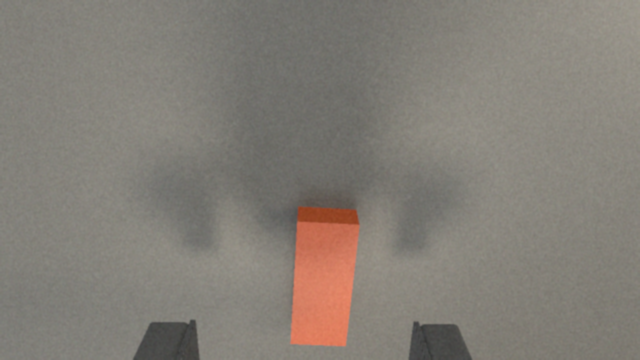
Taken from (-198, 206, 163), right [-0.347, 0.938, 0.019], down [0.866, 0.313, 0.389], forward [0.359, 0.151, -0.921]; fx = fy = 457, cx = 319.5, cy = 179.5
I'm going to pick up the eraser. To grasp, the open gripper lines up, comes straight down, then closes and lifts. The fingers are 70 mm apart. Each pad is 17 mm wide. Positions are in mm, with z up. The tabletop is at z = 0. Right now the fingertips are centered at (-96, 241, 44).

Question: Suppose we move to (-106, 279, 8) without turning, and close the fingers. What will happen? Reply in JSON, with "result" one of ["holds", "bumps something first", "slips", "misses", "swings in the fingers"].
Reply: {"result": "bumps something first"}

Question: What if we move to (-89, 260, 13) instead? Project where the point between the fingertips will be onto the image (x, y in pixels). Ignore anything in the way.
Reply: (343, 310)

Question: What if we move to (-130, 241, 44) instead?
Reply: (341, 258)

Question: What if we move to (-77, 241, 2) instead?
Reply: (291, 303)
